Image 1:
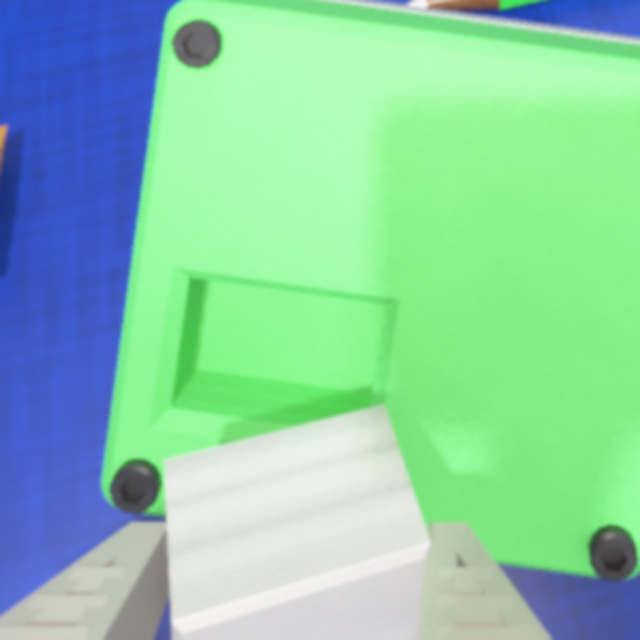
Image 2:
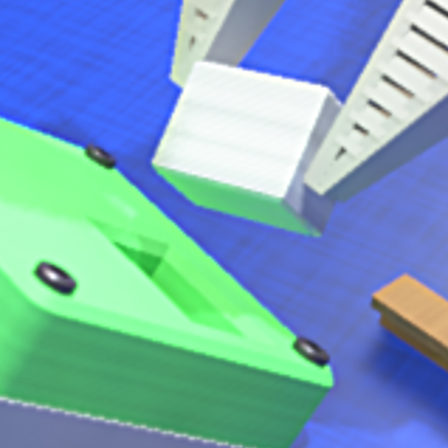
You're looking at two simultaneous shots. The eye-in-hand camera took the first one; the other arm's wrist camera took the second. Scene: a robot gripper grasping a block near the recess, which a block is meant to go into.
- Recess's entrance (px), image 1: (274, 364)
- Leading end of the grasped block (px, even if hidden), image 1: (278, 482)
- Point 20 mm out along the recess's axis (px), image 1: (236, 457)
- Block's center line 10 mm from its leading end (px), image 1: (291, 558)
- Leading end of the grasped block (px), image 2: (234, 203)
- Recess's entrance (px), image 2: (180, 280)
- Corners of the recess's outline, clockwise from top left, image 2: (98, 224), (169, 248), (264, 338), (193, 317)
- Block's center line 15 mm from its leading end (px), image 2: (269, 123)
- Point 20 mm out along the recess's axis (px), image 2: (246, 179)
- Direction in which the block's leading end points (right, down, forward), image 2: [-0.39, 0.91, -0.15]
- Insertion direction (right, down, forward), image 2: [-0.52, 0.82, 0.25]
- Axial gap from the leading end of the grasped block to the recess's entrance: 14.2 mm
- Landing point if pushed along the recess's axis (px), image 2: (189, 273)
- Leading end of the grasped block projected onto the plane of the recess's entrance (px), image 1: (300, 413)
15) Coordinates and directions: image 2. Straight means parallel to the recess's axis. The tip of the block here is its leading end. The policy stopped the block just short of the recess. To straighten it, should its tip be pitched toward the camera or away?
Its tip should be pitched away from the camera.
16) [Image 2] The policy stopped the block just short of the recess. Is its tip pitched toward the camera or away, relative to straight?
Its tip is pitched toward the camera.
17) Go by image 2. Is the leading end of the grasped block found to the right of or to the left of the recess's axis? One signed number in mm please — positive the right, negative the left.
+0.6
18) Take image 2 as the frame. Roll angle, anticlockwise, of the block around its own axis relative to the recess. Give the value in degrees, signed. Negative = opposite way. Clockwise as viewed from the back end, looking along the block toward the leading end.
+8.0
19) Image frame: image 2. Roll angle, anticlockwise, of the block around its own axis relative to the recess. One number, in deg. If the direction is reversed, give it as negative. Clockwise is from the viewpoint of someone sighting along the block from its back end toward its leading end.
+8.0
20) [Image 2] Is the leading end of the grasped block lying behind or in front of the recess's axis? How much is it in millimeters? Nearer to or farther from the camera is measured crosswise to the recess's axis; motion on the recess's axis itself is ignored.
7.7 mm behind
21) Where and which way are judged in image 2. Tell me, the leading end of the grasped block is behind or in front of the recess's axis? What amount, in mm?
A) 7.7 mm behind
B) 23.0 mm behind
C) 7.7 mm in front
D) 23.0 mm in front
A
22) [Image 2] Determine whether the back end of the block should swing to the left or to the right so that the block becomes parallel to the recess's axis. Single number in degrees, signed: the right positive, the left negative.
+9.8
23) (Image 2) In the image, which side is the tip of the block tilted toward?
Right
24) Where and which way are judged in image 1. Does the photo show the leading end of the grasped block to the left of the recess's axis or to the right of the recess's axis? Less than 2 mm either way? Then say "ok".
Right
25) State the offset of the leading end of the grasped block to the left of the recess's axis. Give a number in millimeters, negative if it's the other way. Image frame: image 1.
-5.7
